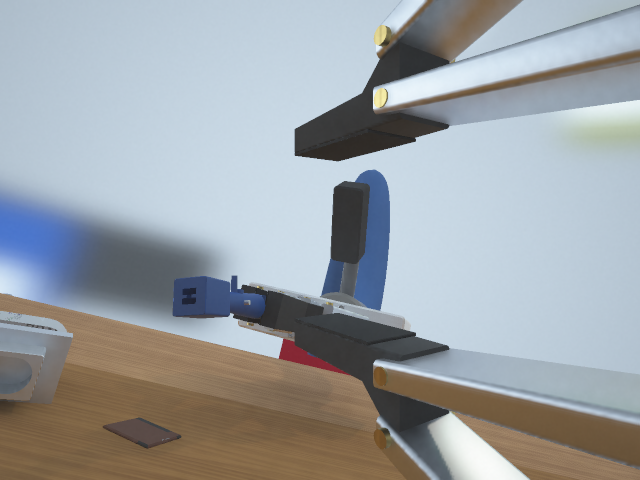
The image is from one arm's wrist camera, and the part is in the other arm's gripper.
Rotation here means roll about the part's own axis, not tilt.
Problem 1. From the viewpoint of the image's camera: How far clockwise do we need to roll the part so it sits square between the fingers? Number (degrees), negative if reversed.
16
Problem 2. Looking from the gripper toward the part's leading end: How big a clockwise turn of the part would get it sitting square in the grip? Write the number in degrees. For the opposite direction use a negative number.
-16
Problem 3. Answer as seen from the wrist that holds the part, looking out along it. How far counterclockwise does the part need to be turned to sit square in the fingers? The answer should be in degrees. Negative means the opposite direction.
16
